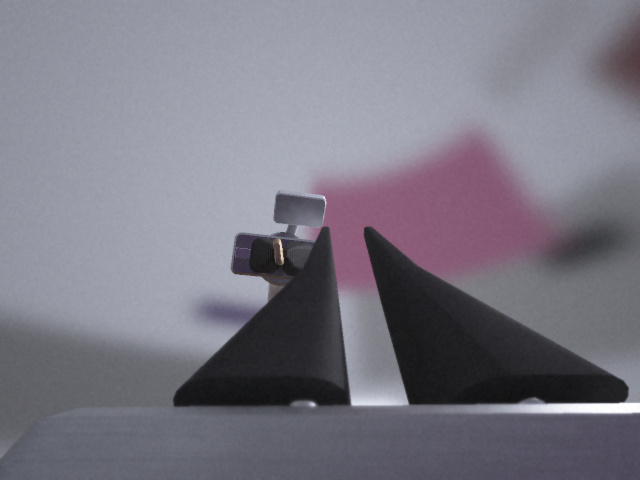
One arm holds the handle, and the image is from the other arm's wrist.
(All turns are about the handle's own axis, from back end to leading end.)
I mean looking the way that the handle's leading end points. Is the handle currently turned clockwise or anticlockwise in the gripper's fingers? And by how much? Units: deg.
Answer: 13 deg clockwise

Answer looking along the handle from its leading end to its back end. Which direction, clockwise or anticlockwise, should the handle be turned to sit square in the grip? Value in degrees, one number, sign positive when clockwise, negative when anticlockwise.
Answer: +13

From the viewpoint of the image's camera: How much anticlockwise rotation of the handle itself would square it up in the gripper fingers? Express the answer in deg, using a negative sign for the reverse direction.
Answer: -13

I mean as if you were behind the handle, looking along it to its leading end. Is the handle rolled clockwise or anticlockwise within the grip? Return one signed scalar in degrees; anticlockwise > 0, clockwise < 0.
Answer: -13
